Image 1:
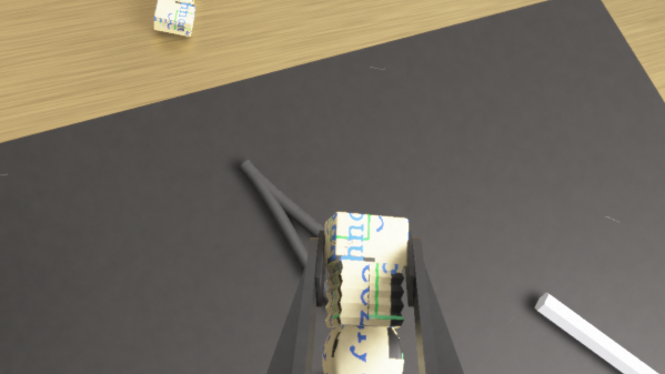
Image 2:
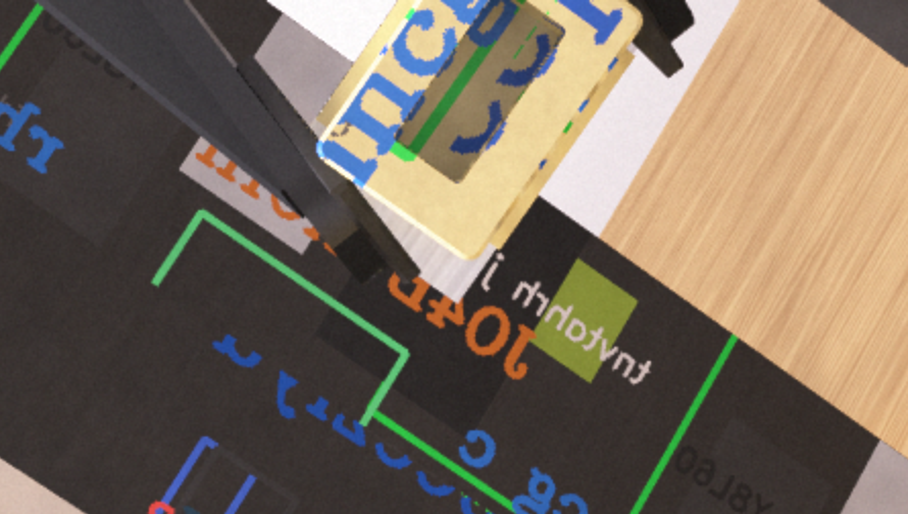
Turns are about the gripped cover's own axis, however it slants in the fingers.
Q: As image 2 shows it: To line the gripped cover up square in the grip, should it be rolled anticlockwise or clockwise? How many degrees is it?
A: clockwise, 17°
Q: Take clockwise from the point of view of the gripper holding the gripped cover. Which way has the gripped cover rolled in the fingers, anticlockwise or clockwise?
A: clockwise
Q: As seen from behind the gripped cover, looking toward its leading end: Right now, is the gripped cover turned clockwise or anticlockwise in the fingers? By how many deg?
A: clockwise, 17°
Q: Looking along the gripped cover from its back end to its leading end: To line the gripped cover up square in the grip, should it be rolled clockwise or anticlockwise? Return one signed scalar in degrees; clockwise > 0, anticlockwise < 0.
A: -17
